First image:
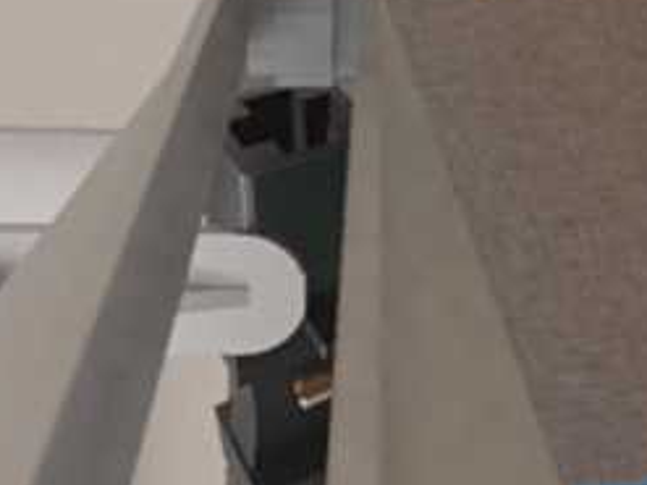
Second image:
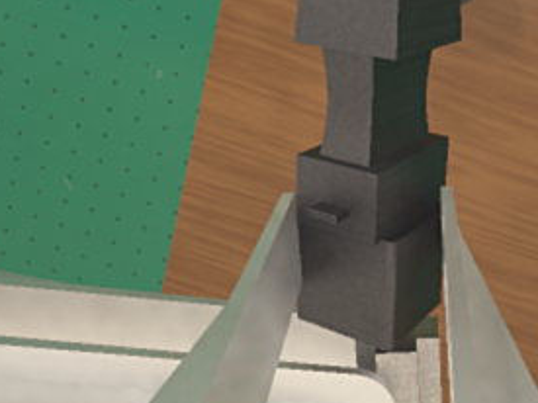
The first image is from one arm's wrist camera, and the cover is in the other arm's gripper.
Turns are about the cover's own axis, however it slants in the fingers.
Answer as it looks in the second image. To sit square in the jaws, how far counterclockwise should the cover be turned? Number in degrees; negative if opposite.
+28.9

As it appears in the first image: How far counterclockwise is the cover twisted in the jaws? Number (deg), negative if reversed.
+28.9

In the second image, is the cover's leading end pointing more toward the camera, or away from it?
Away
